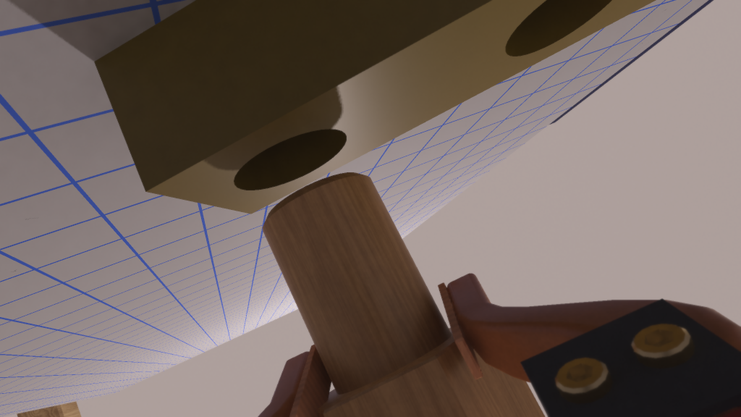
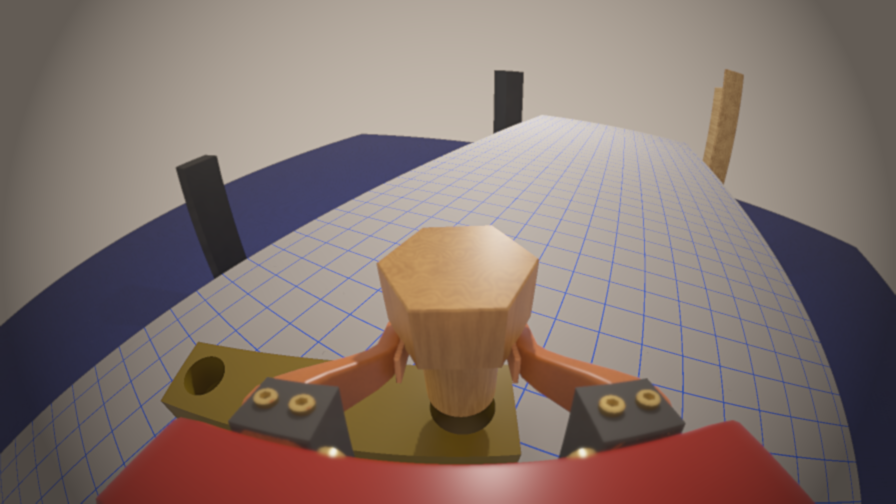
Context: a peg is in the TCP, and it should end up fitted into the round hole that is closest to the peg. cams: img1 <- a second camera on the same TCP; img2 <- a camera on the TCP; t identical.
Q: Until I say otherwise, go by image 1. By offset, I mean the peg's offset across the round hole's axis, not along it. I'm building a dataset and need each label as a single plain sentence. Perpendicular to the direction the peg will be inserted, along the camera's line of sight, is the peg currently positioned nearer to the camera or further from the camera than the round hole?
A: It is positioned further from the camera.
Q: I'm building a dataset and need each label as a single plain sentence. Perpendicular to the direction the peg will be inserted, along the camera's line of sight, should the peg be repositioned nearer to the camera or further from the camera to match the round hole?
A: It should be repositioned nearer to the camera.
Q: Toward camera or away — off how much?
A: 1.7 mm away from the camera.
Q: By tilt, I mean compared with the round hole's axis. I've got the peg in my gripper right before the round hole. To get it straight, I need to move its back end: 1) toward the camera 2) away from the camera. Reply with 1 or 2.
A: 2
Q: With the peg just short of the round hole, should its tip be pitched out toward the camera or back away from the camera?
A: Out toward the camera
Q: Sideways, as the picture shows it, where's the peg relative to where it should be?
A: Too far right
